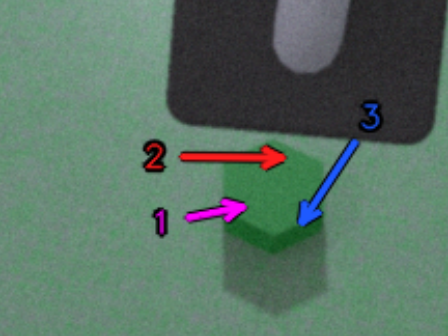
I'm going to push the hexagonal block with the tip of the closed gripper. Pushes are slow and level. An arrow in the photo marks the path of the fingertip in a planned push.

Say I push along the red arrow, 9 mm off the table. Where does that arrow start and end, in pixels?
From (183, 156) to (281, 157)

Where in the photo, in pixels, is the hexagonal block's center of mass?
(272, 196)

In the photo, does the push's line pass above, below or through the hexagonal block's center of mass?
Above it

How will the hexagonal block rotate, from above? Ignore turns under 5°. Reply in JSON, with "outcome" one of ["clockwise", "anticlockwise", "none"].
{"outcome": "clockwise"}
